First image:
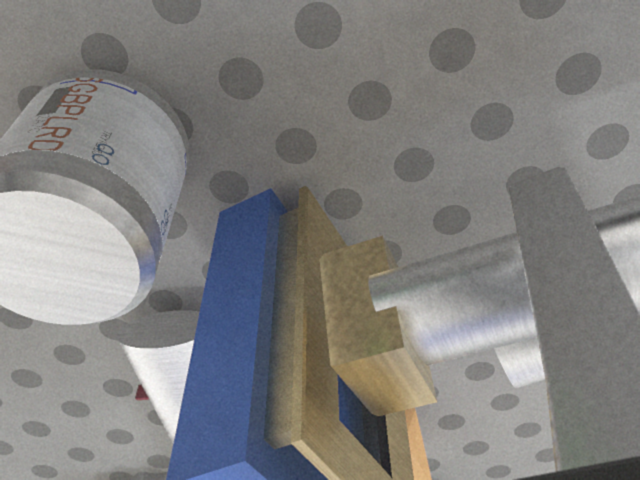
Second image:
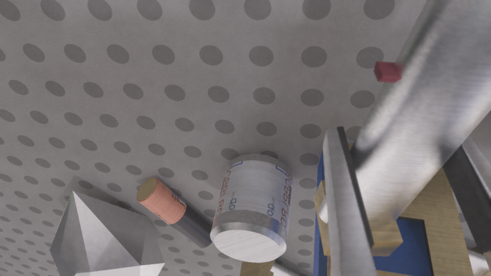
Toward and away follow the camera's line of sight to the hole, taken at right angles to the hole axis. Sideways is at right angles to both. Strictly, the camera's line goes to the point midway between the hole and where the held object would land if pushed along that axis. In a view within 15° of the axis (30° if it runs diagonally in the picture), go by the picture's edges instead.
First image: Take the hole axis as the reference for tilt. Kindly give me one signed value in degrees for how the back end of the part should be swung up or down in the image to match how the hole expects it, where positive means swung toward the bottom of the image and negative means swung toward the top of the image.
-4°

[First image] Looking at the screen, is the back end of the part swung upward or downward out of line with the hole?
downward

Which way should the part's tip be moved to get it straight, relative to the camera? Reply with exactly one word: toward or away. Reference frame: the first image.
away

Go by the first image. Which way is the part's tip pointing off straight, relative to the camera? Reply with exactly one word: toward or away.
toward

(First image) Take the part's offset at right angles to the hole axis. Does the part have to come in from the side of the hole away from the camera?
No

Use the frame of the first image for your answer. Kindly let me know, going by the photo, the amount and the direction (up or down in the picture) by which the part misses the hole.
Up, 10.6 mm

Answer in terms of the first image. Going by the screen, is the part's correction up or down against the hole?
The correction is down on the screen.
